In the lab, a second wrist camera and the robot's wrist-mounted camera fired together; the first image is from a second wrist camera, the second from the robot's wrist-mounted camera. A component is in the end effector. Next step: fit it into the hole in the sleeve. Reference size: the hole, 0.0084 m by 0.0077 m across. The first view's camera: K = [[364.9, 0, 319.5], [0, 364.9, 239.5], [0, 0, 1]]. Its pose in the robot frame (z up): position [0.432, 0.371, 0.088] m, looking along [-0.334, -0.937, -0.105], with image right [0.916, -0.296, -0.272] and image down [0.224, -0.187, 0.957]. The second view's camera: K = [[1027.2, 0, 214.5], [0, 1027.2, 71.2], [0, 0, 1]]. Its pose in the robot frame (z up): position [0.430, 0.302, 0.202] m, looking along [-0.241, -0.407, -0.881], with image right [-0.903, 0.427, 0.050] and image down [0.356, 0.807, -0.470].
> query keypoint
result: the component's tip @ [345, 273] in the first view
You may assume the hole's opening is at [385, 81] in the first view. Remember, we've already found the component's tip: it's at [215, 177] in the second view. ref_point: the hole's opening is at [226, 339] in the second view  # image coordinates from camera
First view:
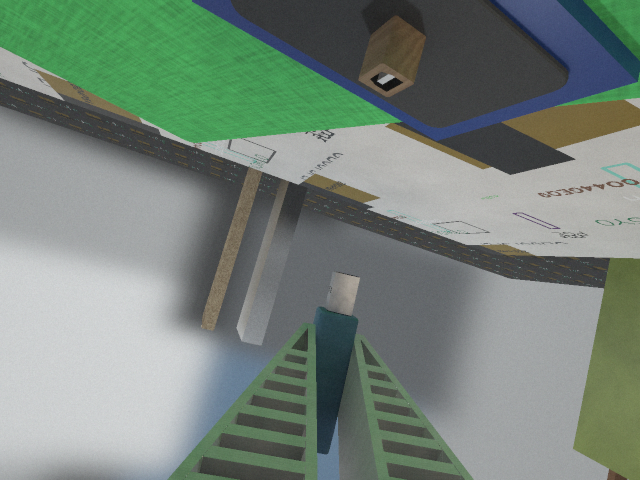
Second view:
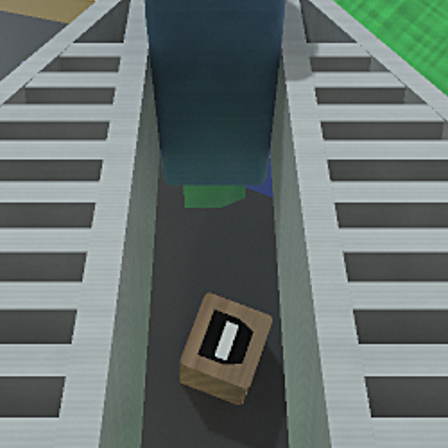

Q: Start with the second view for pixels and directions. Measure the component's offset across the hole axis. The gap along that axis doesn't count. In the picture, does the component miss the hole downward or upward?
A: It misses upward in the picture.
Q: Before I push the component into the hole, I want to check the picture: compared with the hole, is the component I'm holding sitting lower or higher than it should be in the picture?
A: higher
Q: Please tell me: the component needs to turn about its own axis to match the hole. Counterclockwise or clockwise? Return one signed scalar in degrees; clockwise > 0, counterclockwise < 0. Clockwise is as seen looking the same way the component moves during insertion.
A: +20
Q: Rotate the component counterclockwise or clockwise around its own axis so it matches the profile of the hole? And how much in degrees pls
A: 20 deg clockwise
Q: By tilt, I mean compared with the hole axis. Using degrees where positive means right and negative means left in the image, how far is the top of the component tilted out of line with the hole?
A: -3°
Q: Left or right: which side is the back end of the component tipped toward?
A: Left
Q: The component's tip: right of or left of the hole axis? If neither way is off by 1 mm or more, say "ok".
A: Left
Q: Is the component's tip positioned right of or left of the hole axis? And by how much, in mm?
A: 5.0 mm left
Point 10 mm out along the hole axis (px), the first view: [377, 111]
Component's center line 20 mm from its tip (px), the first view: [331, 338]
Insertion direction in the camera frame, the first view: [0.27, -0.96, 0.10]
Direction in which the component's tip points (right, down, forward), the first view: [0.23, -0.97, 0.08]
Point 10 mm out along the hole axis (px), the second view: [230, 325]
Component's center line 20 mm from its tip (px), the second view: [215, 102]
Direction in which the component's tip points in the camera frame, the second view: [0.00, 0.49, 0.87]
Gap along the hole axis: 60.1 mm
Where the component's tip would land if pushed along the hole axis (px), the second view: [198, 308]
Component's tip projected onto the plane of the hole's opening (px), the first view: [394, 94]
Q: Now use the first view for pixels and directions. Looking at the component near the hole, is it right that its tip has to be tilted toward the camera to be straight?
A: No
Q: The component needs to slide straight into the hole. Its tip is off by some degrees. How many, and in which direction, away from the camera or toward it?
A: 2 degrees, toward the camera.
